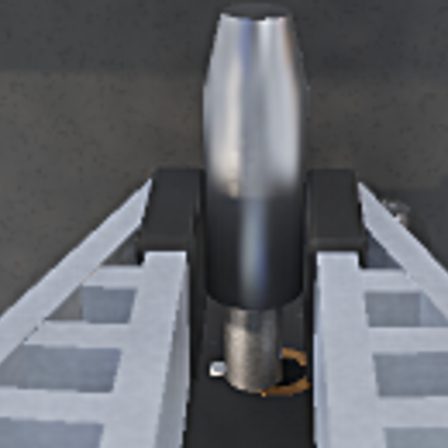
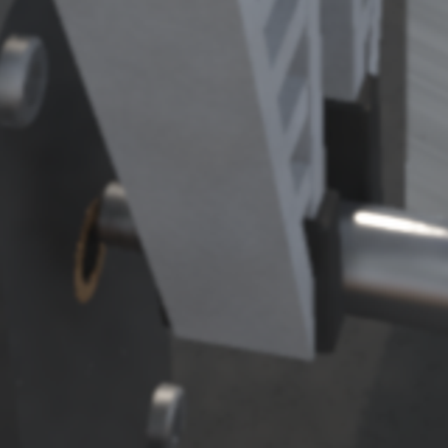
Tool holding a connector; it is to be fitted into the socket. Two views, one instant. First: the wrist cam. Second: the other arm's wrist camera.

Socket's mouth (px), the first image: (276, 371)
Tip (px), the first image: (253, 382)
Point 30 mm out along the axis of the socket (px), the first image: (280, 91)
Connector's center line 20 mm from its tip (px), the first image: (254, 200)
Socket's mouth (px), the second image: (91, 250)
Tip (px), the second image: (99, 212)
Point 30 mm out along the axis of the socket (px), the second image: (440, 315)
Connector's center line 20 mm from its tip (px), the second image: (328, 254)
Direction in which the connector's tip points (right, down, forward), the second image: [-0.94, -0.14, 0.30]
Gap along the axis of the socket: 0.2 mm
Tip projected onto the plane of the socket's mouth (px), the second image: (97, 212)
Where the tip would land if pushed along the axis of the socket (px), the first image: (253, 383)

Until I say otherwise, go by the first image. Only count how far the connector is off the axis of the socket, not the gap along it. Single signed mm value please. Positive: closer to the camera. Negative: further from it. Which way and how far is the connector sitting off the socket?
2.3

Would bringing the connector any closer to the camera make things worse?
Yes

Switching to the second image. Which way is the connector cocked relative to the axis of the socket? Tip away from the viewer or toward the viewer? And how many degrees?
0 degrees
